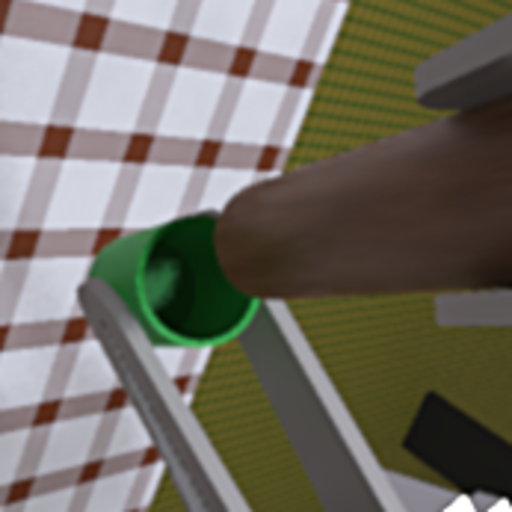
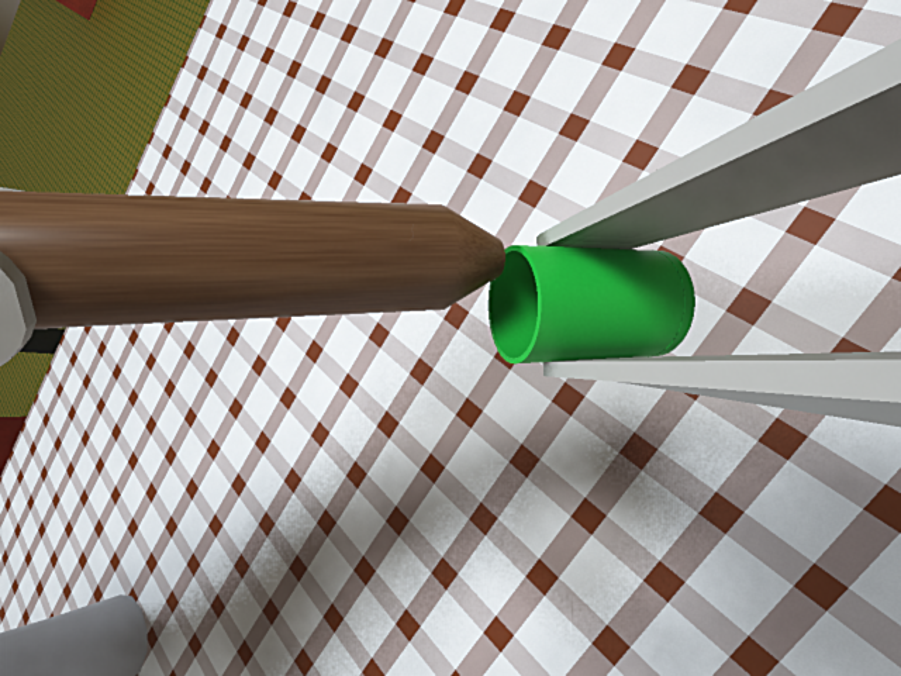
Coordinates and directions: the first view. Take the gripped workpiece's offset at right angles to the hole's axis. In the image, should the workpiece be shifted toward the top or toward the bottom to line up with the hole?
Toward the bottom
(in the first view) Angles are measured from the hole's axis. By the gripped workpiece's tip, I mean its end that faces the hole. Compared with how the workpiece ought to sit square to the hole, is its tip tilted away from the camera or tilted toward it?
Away from the camera
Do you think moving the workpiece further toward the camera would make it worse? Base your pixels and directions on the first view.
No
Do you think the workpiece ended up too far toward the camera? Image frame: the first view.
No
